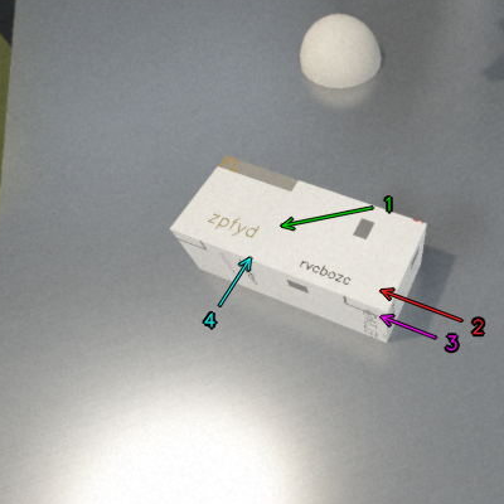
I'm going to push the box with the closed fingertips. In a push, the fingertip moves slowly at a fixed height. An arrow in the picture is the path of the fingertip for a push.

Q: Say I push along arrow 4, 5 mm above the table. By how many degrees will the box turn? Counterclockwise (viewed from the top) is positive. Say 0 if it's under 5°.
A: -18
